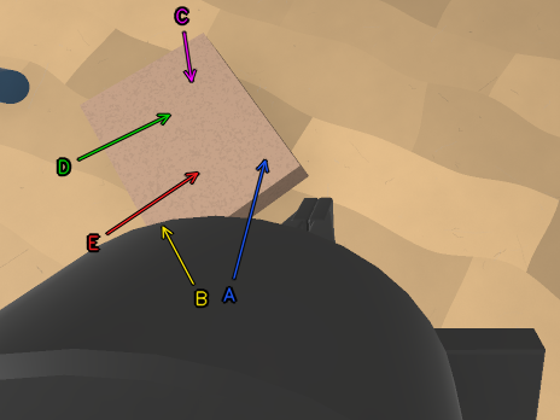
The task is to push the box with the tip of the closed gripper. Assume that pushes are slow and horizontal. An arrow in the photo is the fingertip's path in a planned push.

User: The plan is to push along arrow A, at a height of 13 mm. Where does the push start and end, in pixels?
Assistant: From (233, 278) to (265, 160)

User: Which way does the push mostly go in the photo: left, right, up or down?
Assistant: up

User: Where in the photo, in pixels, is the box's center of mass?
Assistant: (197, 141)

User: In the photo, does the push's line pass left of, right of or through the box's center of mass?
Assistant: Right of it

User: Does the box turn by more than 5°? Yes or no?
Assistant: Yes
